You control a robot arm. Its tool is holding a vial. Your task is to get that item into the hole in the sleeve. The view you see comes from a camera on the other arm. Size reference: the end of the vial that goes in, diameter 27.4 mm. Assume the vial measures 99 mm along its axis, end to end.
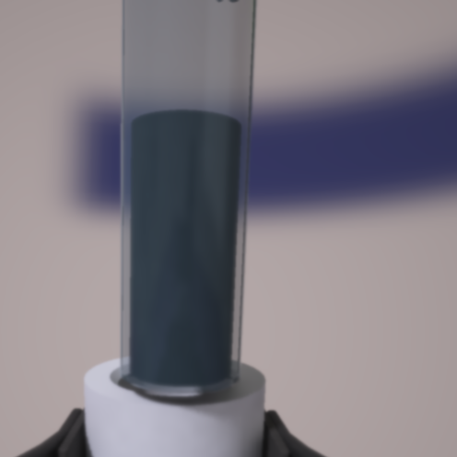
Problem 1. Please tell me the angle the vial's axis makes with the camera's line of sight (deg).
75
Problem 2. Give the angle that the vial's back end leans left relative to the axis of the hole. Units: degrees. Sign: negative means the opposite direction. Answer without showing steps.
-1
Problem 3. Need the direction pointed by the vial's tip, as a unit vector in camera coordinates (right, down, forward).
[-0.02, 0.99, 0.15]
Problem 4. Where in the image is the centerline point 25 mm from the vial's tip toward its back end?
(182, 268)
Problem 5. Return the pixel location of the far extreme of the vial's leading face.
(179, 365)
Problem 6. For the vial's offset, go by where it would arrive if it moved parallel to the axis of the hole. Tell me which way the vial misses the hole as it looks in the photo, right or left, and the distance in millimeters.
Right, 1.2 millimeters
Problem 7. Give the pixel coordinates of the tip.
(180, 378)
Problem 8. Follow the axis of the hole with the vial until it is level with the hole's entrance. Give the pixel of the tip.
(179, 390)
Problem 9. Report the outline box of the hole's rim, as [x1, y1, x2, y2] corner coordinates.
[117, 360, 232, 393]
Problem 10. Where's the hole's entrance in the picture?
(175, 374)
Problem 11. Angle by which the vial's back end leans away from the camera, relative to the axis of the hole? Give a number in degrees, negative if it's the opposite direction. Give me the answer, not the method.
2
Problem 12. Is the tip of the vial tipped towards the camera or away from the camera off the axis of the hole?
towards
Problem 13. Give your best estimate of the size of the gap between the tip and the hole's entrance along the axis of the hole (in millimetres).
2.9
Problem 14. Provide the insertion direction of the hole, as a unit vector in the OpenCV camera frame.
[-0.01, 0.98, 0.19]
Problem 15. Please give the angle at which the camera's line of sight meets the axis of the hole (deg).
73
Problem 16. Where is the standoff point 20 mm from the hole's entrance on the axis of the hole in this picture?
(175, 297)
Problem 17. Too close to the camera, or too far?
Too close.
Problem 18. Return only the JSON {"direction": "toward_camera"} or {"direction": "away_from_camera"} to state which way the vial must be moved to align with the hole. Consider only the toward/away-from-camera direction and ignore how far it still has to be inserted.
{"direction": "away_from_camera"}
